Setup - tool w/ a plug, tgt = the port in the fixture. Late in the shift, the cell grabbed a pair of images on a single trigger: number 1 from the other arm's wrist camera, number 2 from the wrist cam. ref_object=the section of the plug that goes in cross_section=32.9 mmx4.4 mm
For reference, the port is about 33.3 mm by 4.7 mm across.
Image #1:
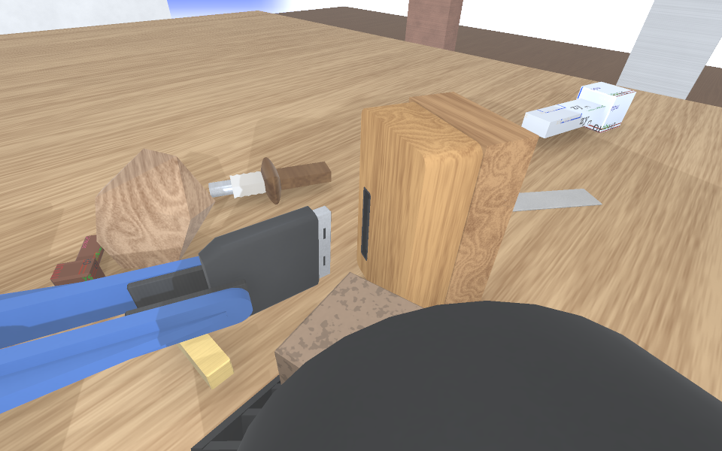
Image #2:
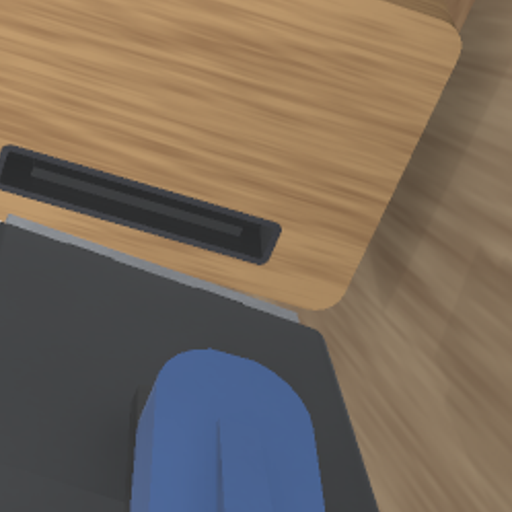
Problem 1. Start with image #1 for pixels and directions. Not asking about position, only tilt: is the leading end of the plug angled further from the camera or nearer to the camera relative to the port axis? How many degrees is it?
9° further
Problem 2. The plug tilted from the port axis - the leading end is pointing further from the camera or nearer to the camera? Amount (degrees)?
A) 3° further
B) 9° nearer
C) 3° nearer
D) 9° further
D
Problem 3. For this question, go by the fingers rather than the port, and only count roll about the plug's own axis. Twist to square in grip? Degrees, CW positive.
-3°
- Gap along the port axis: 0.0172 m
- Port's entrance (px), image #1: [365, 226]
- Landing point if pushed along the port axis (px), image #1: [367, 231]
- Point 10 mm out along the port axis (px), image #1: [342, 231]
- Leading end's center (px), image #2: [147, 280]
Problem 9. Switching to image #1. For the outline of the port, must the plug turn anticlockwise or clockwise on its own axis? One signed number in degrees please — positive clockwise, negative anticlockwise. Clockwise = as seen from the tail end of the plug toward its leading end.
-3
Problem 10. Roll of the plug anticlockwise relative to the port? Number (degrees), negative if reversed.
-3
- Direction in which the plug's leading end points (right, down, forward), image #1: [0.81, -0.33, 0.48]
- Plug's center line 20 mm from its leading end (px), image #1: [281, 260]
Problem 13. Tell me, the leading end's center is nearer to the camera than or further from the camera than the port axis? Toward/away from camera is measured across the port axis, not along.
Nearer
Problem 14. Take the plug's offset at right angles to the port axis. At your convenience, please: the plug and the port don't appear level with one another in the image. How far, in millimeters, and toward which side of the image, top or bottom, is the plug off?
Toward the bottom, 2.4 mm
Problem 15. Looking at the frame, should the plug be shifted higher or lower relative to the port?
Higher
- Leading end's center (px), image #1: [328, 241]
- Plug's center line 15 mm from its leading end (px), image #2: [151, 349]
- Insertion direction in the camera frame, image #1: [0.91, -0.23, 0.34]
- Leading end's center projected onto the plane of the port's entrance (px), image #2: [152, 192]
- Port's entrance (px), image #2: [137, 205]
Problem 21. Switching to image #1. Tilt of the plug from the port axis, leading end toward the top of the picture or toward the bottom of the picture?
Up
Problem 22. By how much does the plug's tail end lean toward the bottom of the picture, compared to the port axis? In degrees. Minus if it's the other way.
7
